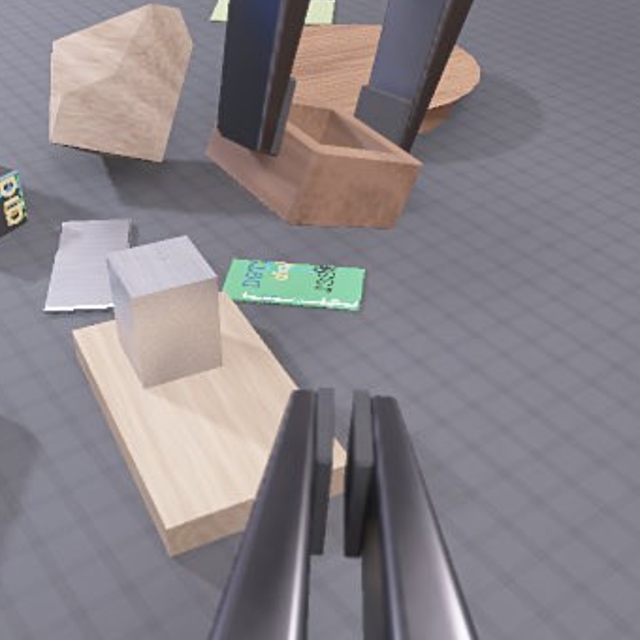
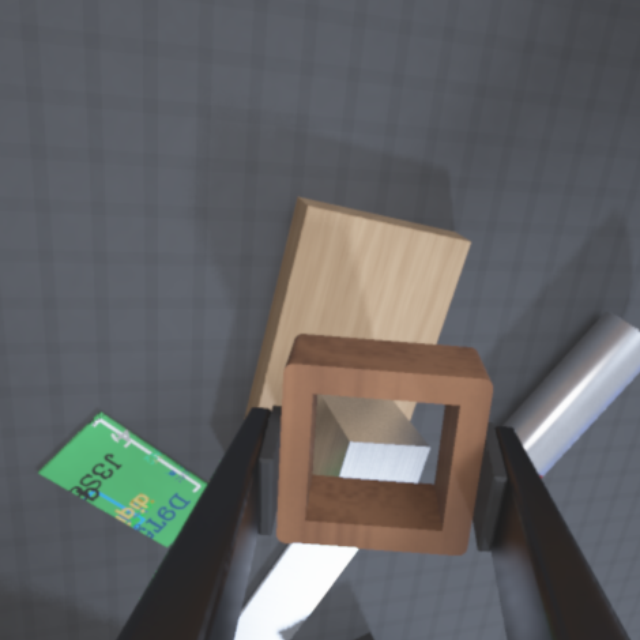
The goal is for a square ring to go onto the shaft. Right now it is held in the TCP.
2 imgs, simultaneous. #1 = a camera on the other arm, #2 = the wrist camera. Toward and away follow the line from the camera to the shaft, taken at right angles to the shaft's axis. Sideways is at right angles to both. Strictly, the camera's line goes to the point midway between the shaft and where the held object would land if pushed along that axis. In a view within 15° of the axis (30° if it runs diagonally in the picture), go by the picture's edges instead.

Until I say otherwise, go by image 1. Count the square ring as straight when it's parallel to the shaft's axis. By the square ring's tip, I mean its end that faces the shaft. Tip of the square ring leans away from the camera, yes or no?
No

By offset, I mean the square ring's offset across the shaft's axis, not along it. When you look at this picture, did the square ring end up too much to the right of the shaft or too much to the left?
right

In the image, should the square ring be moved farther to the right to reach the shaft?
No

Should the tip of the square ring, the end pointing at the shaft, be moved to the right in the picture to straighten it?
Yes

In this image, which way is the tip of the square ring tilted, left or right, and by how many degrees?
Left, 21 degrees

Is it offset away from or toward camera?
Toward

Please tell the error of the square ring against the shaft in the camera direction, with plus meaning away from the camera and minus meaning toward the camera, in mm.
-23.8 mm

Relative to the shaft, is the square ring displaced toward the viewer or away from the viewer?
Toward the viewer
